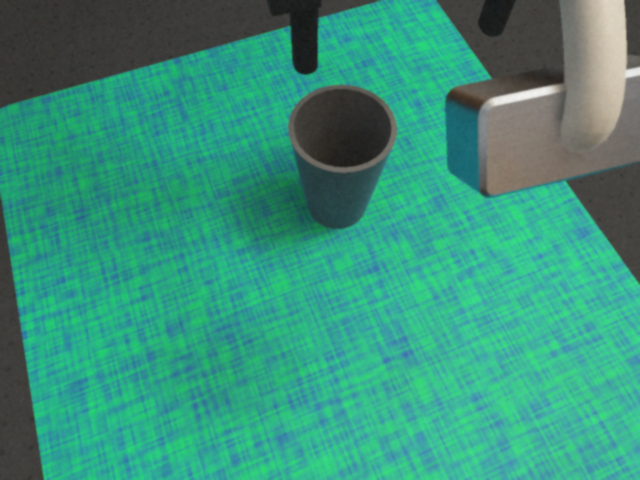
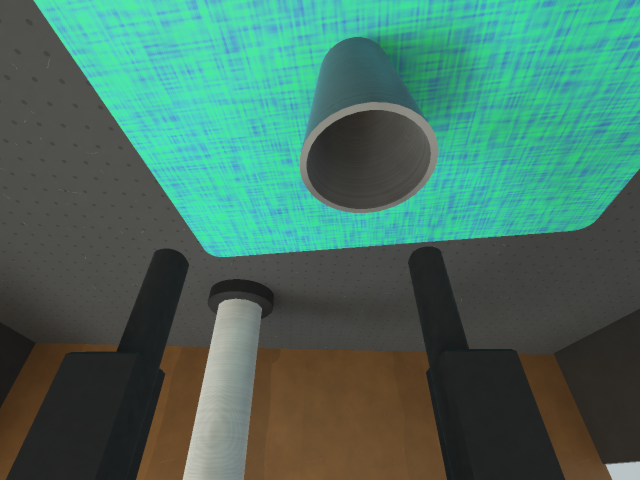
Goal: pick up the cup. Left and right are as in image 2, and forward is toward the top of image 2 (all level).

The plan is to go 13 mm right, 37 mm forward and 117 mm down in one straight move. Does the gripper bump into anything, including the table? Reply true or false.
true
